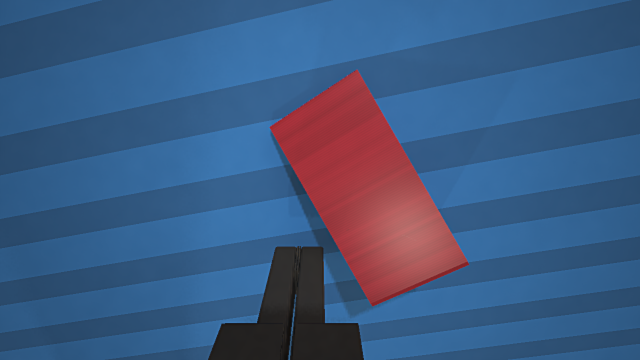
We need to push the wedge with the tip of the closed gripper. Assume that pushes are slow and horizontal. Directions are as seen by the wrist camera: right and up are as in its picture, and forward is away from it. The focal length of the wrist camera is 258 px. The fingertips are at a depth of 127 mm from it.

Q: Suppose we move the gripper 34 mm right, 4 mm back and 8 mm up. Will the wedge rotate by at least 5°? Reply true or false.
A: true

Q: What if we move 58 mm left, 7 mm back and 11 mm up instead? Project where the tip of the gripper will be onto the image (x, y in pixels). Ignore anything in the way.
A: (173, 237)

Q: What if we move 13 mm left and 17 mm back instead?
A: (264, 269)
